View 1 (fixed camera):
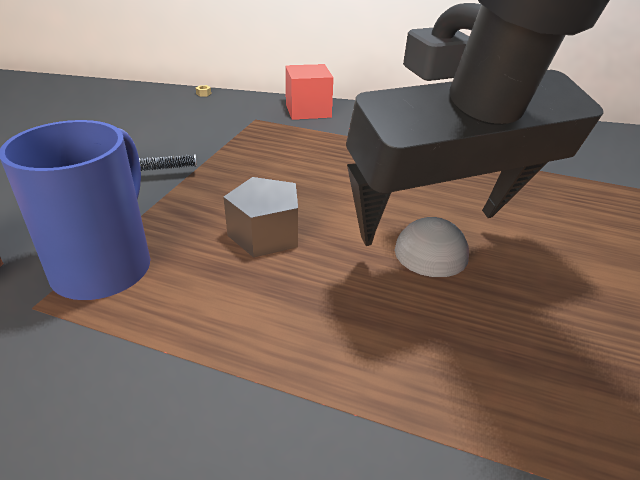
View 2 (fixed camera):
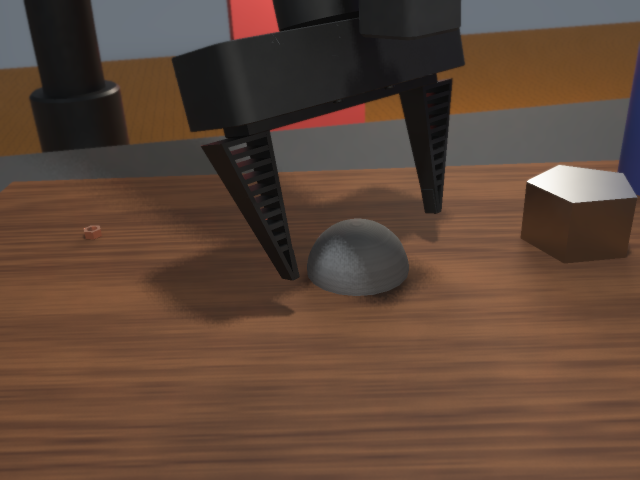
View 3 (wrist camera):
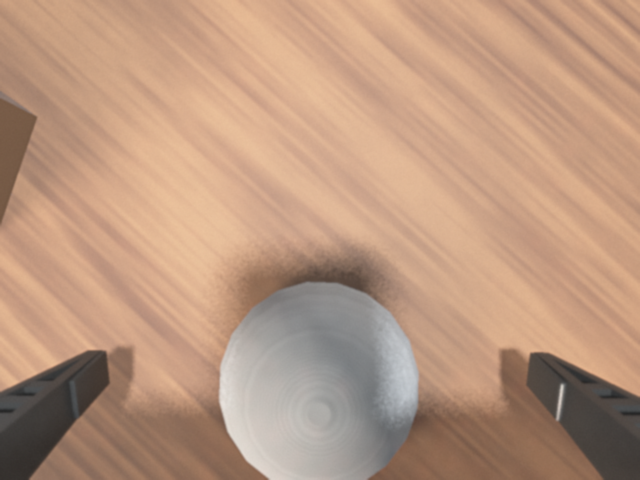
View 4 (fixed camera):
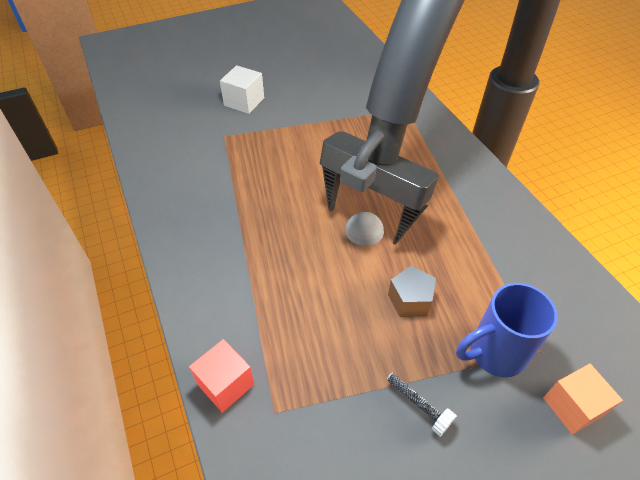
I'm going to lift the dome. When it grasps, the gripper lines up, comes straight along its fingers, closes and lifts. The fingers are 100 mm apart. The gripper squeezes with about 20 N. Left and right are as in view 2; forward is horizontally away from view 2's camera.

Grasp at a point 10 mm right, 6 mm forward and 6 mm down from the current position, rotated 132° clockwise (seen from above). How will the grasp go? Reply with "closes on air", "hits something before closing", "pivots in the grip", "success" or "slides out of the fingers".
slides out of the fingers
